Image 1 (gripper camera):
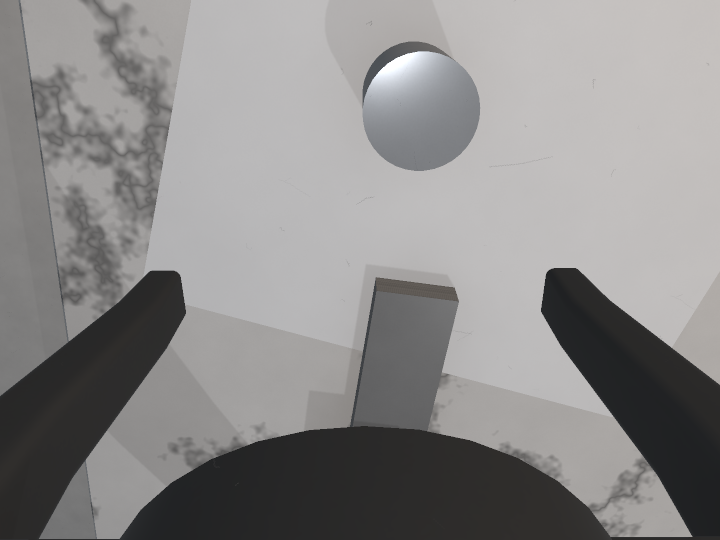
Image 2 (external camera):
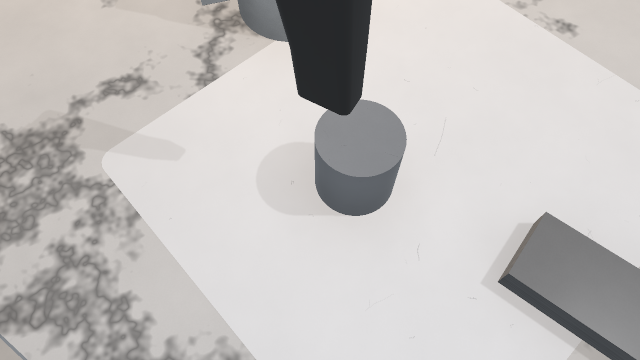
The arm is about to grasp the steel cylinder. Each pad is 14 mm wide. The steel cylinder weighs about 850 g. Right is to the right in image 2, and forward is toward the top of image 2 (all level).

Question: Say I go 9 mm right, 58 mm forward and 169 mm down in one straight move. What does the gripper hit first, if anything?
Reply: The steel cylinder
